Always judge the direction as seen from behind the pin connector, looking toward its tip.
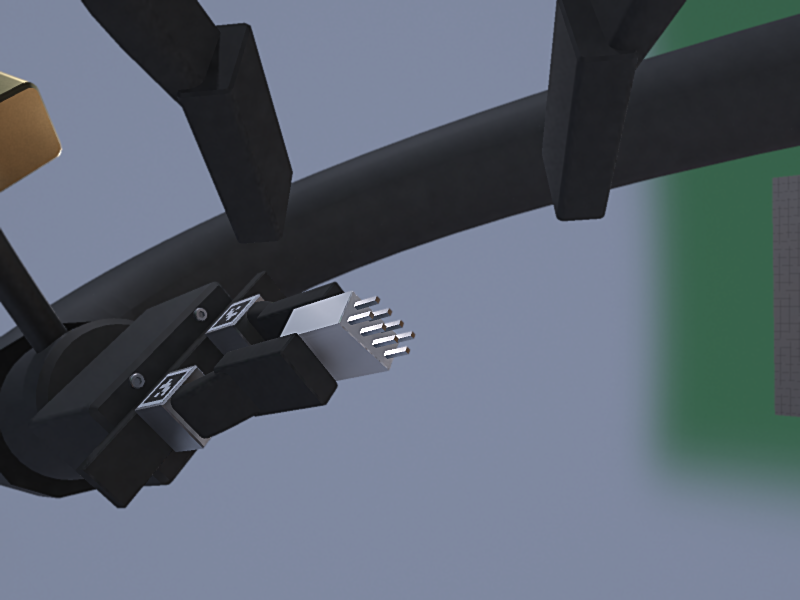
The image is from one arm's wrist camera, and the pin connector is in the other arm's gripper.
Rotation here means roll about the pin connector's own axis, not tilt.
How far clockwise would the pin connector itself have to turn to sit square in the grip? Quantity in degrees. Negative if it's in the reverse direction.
-11
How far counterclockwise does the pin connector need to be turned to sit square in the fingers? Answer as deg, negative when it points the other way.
11
